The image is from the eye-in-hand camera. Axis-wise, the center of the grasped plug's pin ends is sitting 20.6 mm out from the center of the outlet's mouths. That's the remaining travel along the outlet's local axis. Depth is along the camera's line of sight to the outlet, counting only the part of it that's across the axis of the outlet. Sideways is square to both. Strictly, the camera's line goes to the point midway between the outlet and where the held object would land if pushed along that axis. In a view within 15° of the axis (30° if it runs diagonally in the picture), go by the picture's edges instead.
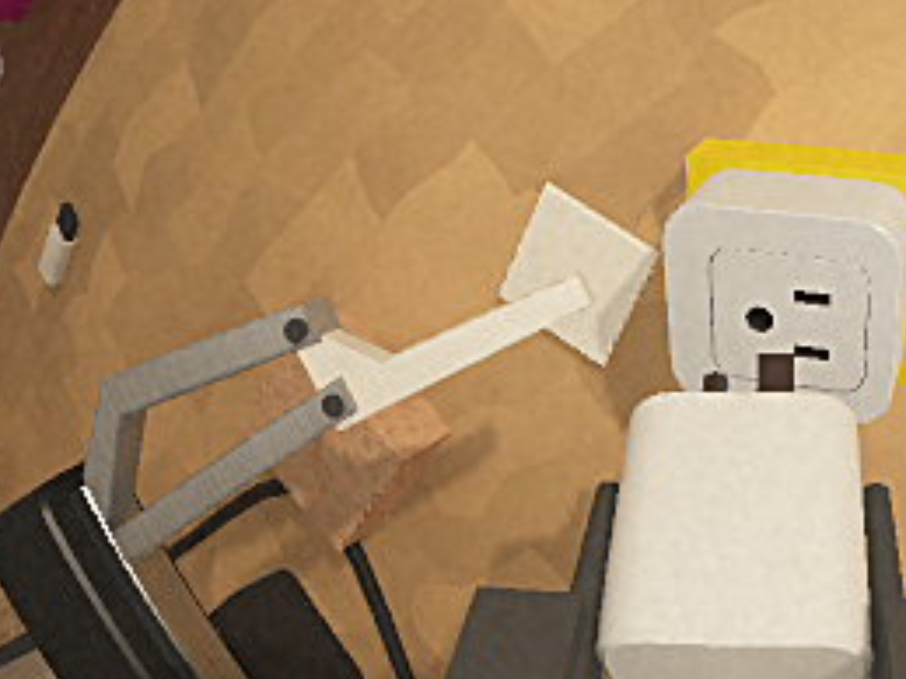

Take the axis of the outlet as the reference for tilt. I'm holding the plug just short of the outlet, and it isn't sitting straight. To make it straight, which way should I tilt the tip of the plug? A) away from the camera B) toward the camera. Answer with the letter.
A

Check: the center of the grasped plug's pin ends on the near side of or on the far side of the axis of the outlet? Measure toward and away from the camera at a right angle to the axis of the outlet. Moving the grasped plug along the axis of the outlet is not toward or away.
Far side

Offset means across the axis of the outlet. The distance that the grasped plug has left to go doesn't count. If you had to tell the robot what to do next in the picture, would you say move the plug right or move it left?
I'd say move it right.

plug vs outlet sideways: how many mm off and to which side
2 mm, left

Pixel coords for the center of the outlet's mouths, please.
(787, 323)

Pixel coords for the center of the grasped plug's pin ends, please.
(748, 378)

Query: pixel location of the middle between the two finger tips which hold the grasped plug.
(742, 509)

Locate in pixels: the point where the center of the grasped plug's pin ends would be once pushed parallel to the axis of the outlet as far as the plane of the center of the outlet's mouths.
(777, 324)

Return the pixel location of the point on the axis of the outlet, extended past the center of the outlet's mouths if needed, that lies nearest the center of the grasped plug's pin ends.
(759, 377)

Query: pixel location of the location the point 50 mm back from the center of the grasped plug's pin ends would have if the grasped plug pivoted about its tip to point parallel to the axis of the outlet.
(645, 569)
